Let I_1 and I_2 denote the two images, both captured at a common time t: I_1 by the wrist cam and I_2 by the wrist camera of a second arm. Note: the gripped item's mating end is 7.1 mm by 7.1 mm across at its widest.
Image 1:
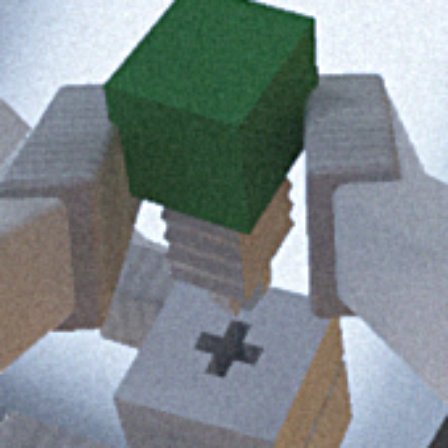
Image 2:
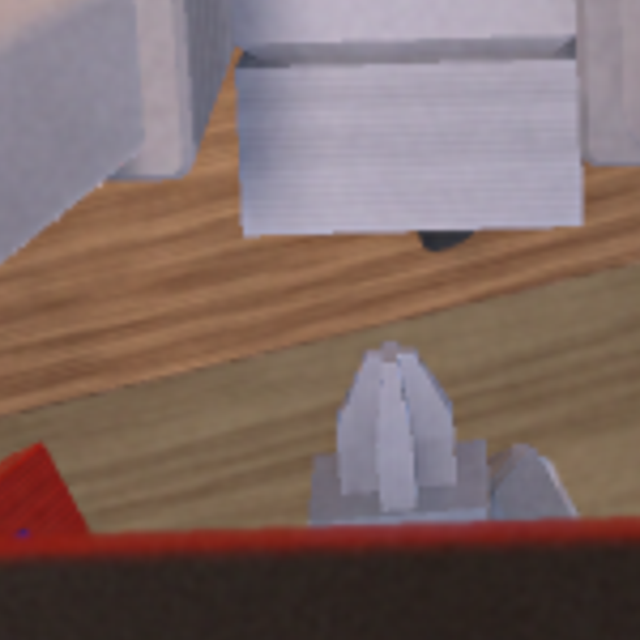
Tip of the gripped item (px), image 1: [239, 304]
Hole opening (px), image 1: [228, 348]
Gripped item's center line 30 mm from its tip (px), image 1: [216, 90]
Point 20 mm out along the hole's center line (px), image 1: [203, 229]
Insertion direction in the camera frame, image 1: [0.05, 0.75, 0.66]
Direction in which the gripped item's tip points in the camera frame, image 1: [0.00, 0.76, 0.65]
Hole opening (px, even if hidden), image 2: [423, 173]
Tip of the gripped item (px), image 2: [389, 351]
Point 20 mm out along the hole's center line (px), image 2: [434, 493]
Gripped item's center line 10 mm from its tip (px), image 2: [401, 501]
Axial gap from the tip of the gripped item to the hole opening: 13 mm
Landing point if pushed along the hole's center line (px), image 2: [382, 151]
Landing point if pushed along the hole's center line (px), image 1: [253, 378]
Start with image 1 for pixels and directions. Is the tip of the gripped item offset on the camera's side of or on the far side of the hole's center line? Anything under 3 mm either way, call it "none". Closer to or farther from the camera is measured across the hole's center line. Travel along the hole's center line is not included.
Camera's side
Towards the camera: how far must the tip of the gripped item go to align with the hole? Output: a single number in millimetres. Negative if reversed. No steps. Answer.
-5
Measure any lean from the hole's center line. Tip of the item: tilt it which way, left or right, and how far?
3° to the right
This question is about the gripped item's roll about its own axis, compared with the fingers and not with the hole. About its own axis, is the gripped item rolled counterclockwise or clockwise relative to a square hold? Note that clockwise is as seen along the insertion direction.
Clockwise
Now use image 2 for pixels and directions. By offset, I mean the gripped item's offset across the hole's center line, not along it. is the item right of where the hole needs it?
no
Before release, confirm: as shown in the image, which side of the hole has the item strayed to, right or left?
Left
